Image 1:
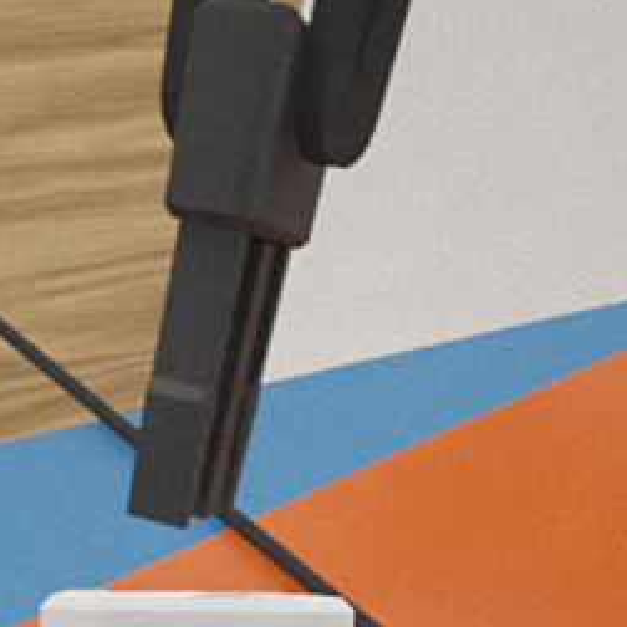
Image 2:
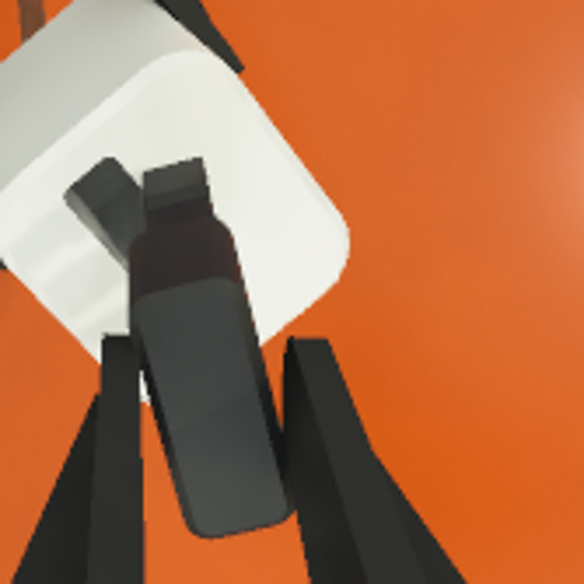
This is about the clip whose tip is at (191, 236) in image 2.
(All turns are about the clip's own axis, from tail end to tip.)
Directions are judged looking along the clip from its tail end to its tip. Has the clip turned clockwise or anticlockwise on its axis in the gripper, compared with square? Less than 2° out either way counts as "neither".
Anticlockwise
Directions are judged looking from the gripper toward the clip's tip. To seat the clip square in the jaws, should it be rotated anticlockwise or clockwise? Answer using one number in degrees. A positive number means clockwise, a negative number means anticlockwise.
16
